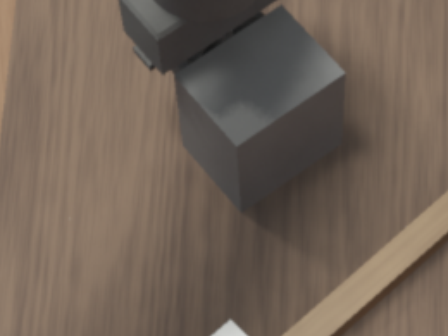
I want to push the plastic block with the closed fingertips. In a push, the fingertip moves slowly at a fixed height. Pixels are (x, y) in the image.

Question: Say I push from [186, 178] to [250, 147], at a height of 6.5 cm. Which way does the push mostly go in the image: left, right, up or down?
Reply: right

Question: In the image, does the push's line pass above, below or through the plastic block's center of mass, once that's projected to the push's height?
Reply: Below it

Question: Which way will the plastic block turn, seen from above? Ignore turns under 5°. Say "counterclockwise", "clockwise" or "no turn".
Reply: counterclockwise
